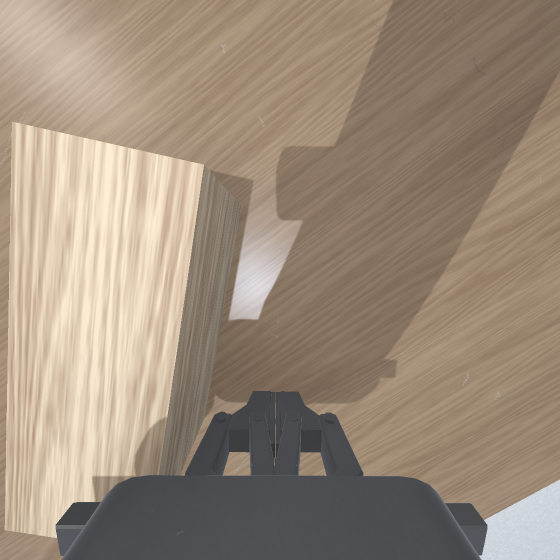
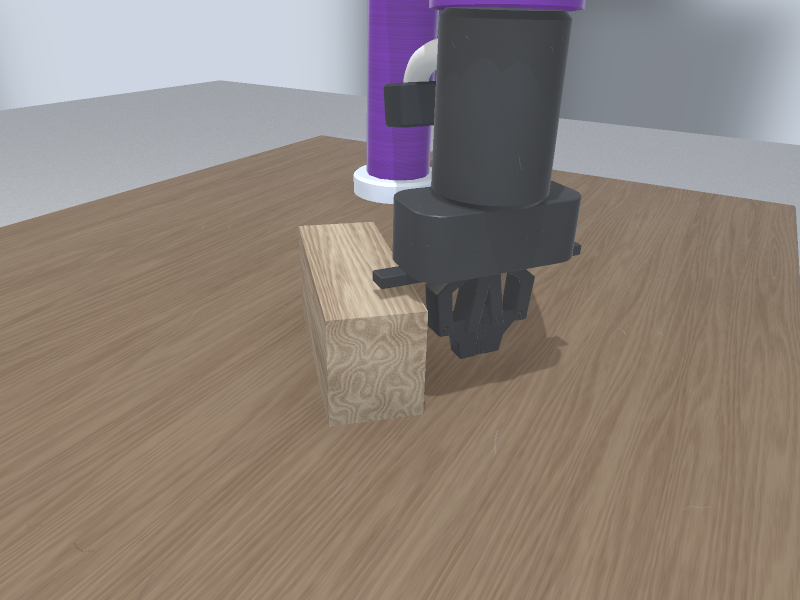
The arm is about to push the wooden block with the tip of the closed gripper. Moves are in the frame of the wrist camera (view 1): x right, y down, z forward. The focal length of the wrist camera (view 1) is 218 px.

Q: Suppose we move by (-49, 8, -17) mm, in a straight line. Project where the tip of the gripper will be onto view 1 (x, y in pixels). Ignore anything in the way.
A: (160, 441)

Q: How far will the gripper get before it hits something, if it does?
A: About 9 mm
